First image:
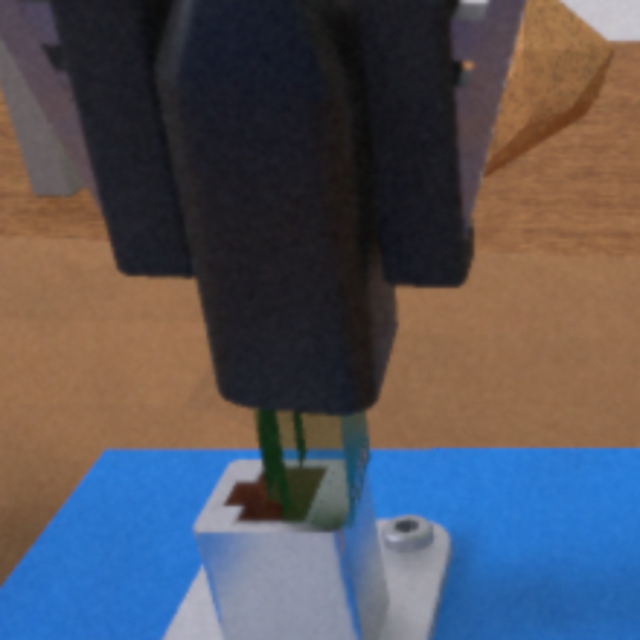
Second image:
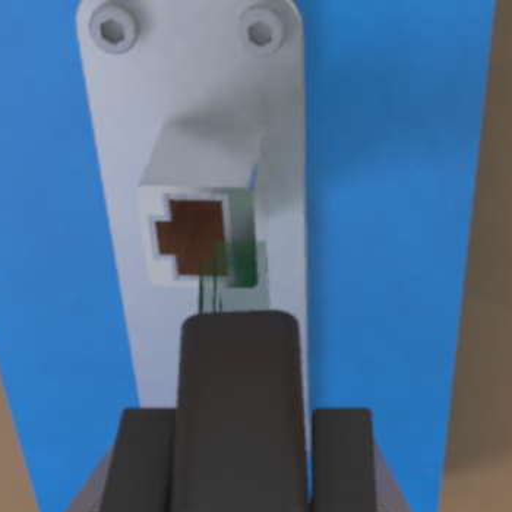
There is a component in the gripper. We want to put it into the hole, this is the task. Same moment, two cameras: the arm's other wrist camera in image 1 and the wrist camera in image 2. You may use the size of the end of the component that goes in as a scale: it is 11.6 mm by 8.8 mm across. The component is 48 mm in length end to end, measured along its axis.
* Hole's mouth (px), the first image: (283, 494)
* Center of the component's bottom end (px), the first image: (328, 491)
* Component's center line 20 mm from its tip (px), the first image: (305, 309)
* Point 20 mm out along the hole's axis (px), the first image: (241, 302)
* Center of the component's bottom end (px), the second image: (243, 272)
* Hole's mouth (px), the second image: (199, 238)
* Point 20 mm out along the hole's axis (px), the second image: (174, 331)
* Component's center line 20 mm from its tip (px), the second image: (243, 389)
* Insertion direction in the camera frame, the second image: [0.04, -0.63, 0.77]
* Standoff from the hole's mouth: 2 mm
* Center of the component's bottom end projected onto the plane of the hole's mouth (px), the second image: (245, 262)
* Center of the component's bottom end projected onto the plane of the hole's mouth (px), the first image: (332, 511)
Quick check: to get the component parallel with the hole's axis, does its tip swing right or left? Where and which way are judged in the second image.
Right
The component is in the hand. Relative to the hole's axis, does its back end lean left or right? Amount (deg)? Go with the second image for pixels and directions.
Right, 8°
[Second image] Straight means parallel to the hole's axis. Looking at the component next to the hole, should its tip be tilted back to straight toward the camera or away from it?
Its tip should be tilted back away from the camera.
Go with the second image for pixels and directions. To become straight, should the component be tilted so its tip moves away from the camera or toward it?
It should be tilted so its tip moves away from the camera.
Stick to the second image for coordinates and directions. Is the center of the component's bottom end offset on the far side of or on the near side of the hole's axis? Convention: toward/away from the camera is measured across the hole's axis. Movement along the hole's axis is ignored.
Far side
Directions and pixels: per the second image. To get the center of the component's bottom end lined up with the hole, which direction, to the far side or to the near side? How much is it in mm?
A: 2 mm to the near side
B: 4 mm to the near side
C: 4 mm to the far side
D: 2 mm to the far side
A
